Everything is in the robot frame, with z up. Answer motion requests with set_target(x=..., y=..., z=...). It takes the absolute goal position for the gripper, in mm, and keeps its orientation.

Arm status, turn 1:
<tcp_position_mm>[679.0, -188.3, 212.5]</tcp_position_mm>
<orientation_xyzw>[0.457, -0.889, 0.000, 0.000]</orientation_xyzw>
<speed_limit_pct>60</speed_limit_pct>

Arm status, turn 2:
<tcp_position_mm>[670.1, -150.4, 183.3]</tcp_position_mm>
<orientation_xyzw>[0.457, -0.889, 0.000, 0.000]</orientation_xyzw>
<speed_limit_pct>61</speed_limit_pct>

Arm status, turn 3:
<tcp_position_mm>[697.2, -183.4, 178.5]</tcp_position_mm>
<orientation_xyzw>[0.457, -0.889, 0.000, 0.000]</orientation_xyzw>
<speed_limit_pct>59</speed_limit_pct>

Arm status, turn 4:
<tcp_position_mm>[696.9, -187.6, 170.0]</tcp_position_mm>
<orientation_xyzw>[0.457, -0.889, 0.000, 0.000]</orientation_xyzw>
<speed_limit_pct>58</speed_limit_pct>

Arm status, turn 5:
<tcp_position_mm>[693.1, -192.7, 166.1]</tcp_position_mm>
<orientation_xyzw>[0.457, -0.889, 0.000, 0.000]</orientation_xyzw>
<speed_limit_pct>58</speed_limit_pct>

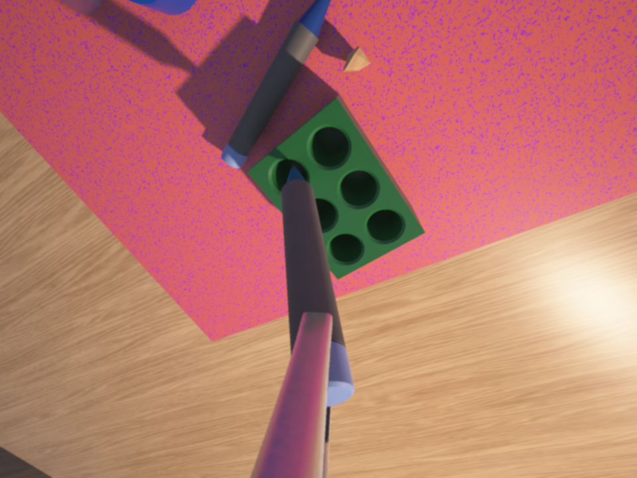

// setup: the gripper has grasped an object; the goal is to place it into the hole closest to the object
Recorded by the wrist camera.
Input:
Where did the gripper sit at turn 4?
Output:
[696.9, -187.6, 170.0]
